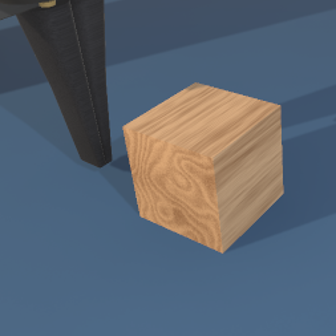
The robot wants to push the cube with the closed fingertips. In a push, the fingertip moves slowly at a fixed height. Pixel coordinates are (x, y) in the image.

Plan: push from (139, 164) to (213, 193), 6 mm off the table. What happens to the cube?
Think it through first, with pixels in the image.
In the image, it goes mostly right.
The center of mass is at (208, 162). Projected to the push's height, it's at (211, 192).
The push's line passes through the center of mass.
Pushing right, through the center of mass, slides it with almost no turn.
Answer: It slides along with almost no turn.
